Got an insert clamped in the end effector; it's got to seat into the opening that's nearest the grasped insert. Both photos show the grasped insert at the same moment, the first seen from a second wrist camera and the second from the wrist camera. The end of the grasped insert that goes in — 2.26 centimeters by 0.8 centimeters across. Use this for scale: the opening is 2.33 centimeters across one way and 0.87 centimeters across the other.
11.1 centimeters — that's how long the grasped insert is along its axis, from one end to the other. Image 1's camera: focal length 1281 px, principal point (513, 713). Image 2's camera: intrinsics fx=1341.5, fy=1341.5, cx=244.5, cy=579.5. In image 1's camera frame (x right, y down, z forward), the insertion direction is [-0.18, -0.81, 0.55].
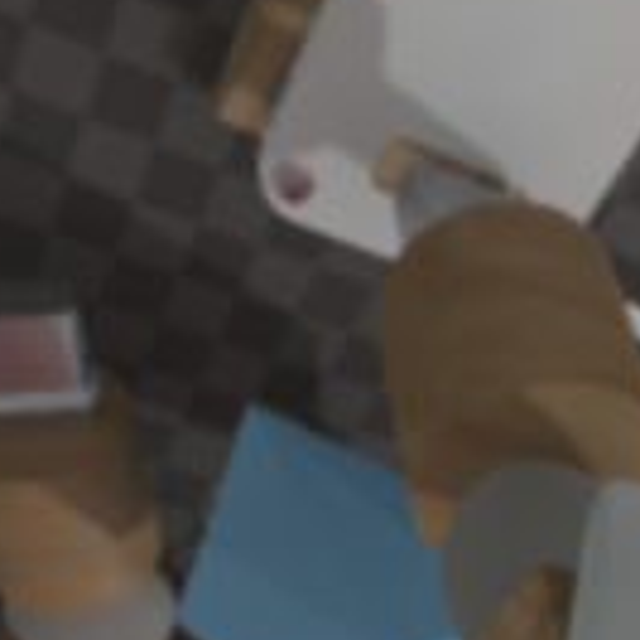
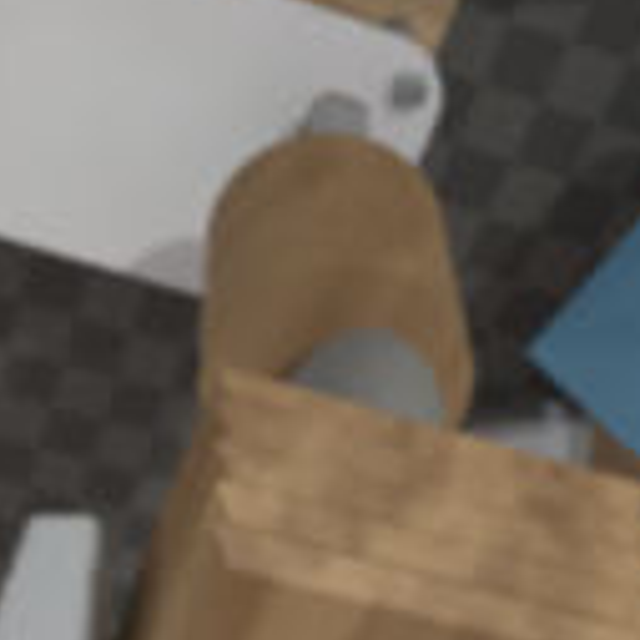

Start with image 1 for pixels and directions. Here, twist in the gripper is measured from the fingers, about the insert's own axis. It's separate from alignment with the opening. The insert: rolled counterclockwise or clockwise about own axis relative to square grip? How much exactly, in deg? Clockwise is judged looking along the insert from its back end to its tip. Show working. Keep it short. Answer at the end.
Across its tip, its midline runs from (401, 179) to (534, 235)
Square in the fingers, that would run from (394, 201) to (543, 214)
So it's rolled about 19° clockwise
Answer: Clockwise, 19 degrees

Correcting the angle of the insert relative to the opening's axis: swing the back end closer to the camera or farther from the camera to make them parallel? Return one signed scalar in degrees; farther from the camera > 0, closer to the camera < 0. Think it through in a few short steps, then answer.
If it were straight, the insert would be seen about 35° from end-on
It's seen about 35° from end-on
Its back end leans 35 - 35 = 0°
Answer: 0
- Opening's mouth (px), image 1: (450, 189)
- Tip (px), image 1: (470, 208)
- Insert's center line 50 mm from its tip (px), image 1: (537, 463)
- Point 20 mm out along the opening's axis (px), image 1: (473, 278)
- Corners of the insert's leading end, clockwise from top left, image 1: (414, 155), (548, 213), (521, 256), (389, 202)
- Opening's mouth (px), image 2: (317, 169)
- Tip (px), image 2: (317, 169)
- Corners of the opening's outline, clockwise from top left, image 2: (318, 86), (374, 105), (317, 245), (263, 228)
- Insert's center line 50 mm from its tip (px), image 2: (334, 367)
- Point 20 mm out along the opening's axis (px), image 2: (323, 236)
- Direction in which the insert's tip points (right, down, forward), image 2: [0.00, -0.68, 0.73]
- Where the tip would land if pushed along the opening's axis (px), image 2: (316, 155)
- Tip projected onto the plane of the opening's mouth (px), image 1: (465, 188)

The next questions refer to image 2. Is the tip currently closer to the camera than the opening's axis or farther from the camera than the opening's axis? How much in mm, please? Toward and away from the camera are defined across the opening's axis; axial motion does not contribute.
Closer, 2.1 mm

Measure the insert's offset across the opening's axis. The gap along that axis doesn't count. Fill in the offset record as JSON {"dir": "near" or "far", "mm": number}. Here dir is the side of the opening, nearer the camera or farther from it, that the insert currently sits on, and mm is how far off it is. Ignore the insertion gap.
{"dir": "near", "mm": 2.1}
